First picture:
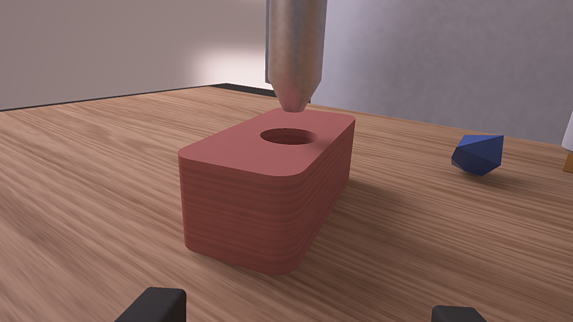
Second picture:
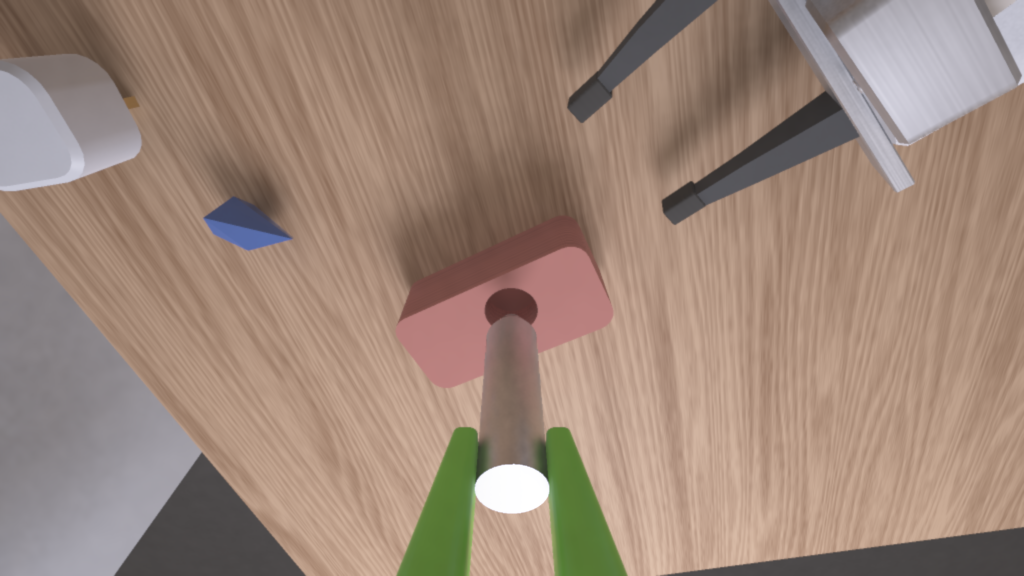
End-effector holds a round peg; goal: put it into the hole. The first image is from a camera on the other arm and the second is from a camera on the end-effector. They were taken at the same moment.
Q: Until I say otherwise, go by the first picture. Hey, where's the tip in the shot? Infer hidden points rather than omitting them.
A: (293, 110)

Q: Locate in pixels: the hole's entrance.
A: (289, 135)

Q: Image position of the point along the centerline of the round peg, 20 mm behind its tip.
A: (295, 53)

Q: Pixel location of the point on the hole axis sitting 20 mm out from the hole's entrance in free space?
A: (291, 82)

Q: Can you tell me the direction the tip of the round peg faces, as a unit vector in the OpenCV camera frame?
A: [-0.04, 0.93, 0.35]

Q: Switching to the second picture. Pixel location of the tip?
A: (511, 321)

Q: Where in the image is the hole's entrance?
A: (511, 311)

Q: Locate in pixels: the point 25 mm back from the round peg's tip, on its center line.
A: (511, 361)

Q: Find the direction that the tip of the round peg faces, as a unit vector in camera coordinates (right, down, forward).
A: [0.00, -0.50, 0.87]

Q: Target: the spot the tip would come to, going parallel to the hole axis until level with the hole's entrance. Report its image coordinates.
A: (511, 307)

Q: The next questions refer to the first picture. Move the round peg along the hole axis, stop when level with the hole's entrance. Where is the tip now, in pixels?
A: (291, 136)

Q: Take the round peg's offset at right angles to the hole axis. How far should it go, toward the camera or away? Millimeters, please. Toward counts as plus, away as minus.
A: -1 mm

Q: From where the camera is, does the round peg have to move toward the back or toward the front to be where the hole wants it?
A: back
